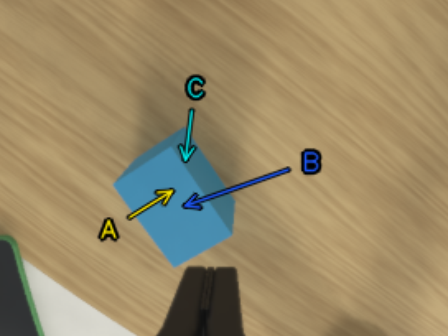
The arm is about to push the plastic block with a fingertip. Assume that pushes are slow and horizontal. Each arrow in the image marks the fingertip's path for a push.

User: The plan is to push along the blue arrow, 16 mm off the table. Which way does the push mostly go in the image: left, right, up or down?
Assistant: left

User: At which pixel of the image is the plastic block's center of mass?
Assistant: (179, 193)

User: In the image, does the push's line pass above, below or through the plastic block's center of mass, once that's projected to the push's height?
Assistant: Below it

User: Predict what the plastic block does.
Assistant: It slides, and turns clockwise by about 50° (seen from above).
